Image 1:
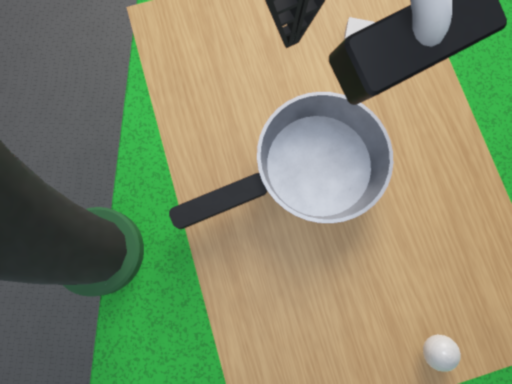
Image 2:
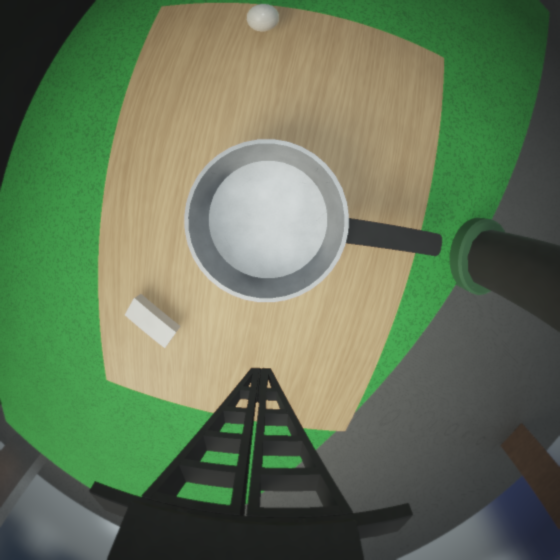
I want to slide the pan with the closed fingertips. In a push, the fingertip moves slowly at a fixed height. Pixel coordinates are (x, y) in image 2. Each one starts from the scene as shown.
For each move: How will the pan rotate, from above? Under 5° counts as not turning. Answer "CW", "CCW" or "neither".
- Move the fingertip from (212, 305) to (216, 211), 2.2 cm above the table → CW
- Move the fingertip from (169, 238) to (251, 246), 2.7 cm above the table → CCW
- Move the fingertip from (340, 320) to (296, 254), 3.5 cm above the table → neither
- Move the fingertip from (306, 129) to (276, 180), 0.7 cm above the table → CCW
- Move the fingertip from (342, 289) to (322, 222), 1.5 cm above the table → CCW
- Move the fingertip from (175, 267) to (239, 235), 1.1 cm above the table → neither
